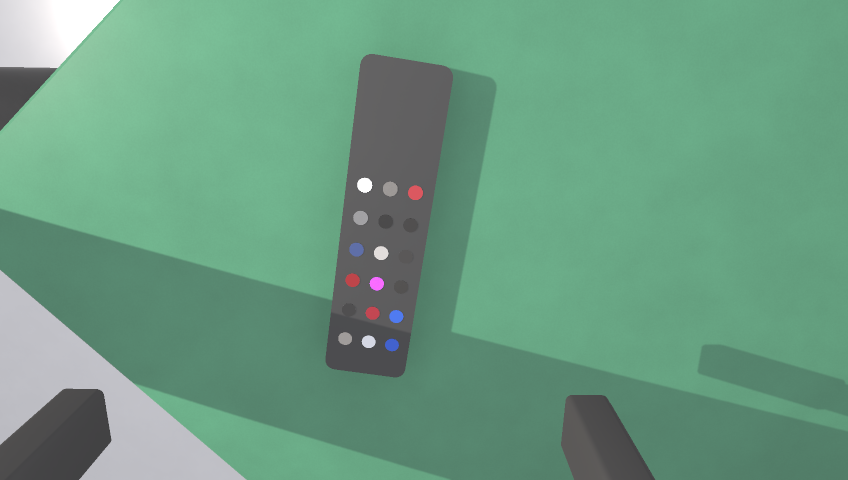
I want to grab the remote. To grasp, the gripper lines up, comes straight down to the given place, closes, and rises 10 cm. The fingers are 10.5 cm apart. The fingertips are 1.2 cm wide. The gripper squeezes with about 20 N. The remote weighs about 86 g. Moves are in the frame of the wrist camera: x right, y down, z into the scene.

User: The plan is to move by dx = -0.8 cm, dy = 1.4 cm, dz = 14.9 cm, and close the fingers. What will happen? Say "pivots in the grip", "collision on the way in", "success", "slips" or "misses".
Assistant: misses
